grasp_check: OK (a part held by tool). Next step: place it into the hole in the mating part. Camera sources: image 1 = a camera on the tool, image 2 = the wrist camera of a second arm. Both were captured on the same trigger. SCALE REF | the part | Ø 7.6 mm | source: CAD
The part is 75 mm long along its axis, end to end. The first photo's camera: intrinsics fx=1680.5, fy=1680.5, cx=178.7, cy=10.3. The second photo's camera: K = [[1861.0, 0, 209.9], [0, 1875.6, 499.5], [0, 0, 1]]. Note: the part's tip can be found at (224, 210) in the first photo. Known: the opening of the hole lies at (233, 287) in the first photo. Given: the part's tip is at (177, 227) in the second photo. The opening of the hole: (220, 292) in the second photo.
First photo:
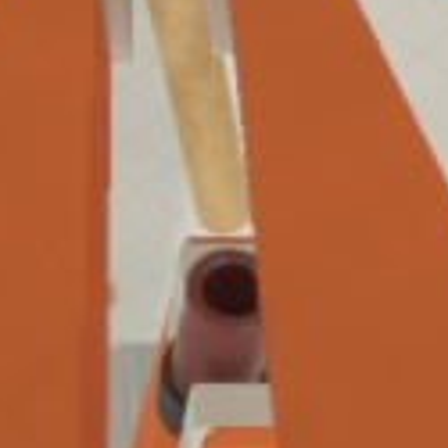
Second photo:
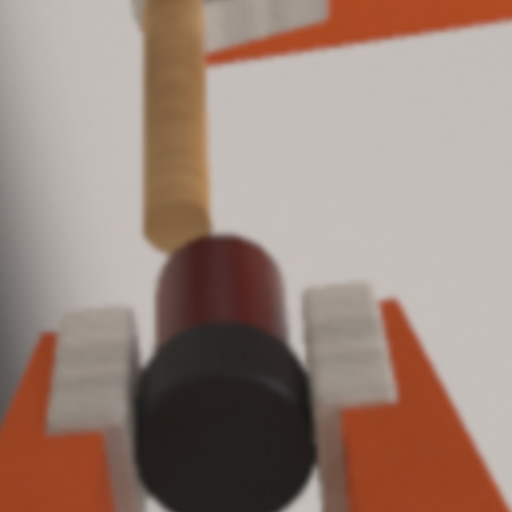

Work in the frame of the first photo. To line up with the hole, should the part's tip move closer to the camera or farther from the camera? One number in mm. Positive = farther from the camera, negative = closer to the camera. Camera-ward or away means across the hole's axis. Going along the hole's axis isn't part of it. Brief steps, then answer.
The first photo: tip at (224, 210), hole at (233, 287)
The second photo: tip at (177, 227), hole at (220, 292)
Let g be the gap along the axis, d the offset away from the first photo's camera, and s the offset to the right in the first photo
s ≈ -3.4 mm
In the first photo it looks 9.7 mm out along the axis: 0.53 g + 0.85 d + 0.01 s = 9.7
In the second photo it looks 7.2 mm out along the axis: 0.42 g - 0.3 d - 0.86 s = 7.2
Solving: g = 12.7 mm, d = 3.5 mm
Answer: -3.5
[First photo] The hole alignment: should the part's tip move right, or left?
right
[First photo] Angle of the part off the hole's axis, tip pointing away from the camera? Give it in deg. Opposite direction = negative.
4
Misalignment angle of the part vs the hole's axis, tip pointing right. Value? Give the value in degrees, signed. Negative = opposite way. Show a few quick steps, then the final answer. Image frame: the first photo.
Tip at (224, 210)
30 mm back along its center line: (196, 78)
If it were straight, that would be at (251, 73)
The difference has a component of 52.7 px left
At about 8.18 px/mm, that's 52.7 / 8.18 = 6.4 mm
Its tail end leans asin(6.4 / 30) = 12° that way, so its tip points right
Answer: 12
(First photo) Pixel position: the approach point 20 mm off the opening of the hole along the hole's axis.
(251, 206)
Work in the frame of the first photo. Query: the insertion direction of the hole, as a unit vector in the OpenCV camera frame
[-0.09, 0.65, 0.75]
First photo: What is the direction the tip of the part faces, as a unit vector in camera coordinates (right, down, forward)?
[0.13, 0.63, 0.77]
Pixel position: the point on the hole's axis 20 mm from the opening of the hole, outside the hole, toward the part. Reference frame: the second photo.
(217, 217)
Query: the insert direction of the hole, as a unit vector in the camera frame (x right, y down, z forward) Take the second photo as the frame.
[0.01, 0.52, -0.86]
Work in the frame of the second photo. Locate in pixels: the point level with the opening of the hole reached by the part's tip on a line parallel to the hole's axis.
(176, 275)
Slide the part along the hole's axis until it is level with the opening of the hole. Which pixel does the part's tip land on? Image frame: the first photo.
(214, 260)
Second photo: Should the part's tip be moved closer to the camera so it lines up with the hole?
no
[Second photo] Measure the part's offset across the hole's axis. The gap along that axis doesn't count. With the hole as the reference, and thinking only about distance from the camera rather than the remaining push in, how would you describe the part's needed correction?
Further from the camera
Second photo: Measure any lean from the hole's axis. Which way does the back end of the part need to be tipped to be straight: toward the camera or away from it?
The back end needs to be tipped away from the camera.
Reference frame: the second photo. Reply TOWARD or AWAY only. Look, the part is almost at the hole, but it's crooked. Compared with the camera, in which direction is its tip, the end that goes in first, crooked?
AWAY
